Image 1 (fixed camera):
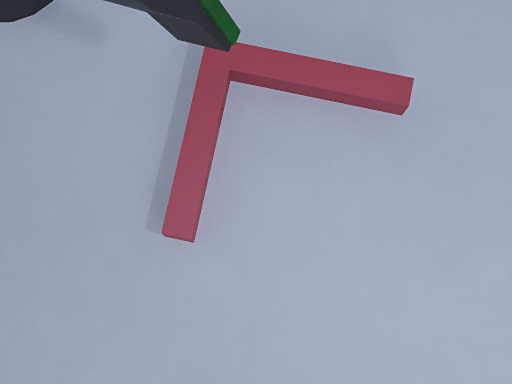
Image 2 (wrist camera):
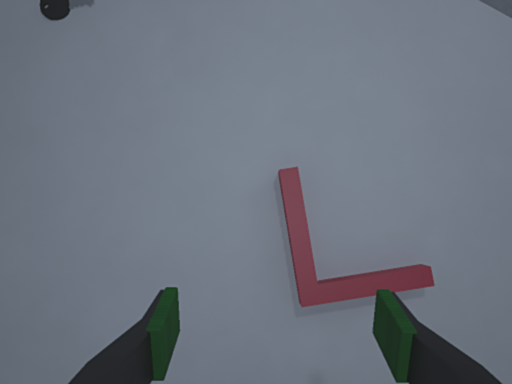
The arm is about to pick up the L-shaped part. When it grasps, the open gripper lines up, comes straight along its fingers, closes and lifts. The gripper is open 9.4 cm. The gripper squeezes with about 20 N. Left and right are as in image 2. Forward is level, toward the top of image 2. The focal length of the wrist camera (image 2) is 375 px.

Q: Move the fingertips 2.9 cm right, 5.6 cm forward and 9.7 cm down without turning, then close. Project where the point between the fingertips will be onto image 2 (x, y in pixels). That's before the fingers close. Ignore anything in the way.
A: (307, 205)

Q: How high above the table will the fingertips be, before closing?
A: 0.6 cm

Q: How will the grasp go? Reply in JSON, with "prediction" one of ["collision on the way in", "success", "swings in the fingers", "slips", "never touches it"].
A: {"prediction": "success"}
